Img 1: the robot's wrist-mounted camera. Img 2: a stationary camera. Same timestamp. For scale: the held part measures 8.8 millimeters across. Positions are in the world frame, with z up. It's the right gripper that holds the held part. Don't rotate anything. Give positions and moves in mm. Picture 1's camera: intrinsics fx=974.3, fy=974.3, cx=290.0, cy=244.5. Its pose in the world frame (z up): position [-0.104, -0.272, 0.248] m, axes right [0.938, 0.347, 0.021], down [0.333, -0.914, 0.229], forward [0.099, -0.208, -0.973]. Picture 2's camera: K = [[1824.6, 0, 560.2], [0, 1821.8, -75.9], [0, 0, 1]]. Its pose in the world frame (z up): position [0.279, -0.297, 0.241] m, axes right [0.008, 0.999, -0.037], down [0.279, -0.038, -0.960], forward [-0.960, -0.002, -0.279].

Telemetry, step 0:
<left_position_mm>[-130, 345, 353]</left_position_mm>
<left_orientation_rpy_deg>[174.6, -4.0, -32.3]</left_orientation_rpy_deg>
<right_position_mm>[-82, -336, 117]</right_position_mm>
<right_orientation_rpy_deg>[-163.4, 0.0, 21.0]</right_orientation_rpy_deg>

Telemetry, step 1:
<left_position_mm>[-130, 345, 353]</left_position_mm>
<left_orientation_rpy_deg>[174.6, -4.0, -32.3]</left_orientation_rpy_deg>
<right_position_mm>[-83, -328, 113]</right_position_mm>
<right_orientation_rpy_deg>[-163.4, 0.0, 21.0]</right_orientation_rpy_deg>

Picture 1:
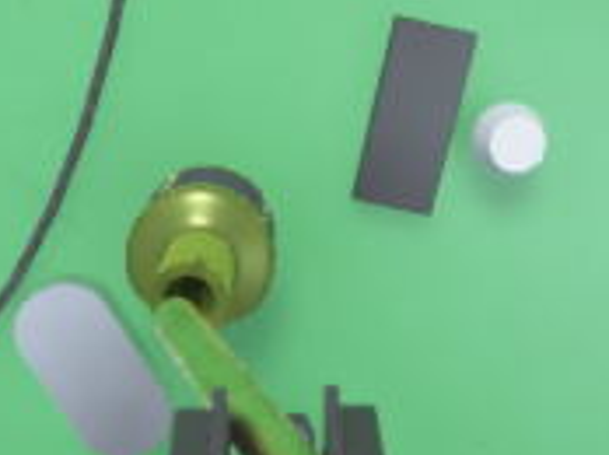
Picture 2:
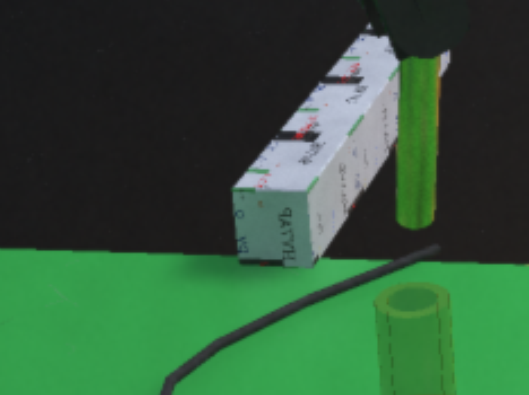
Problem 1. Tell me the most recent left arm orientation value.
[174.6, -4.0, -32.3]
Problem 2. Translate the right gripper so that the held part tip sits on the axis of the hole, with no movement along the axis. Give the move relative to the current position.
[2, -2, 0]
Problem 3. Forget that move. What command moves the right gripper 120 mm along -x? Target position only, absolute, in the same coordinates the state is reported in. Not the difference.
[-203, -328, 113]
